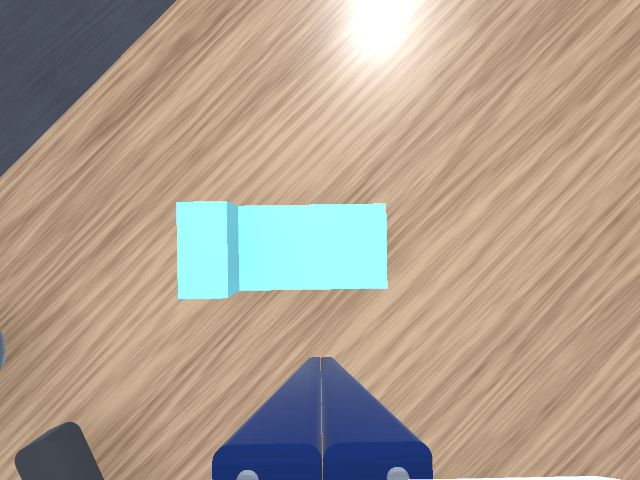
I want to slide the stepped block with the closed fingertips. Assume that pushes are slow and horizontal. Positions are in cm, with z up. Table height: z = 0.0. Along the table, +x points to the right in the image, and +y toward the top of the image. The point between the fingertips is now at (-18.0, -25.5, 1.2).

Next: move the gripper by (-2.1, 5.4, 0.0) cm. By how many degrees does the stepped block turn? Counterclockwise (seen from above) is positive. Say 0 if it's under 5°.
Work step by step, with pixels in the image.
The push goes from (320, 361) to (282, 262).
In the image, it goes mostly up.
The center of mass is at (276, 247).
The push's line passes through the center of mass.
Pushing up, through the center of mass, slides it with almost no turn.
Answer: 0
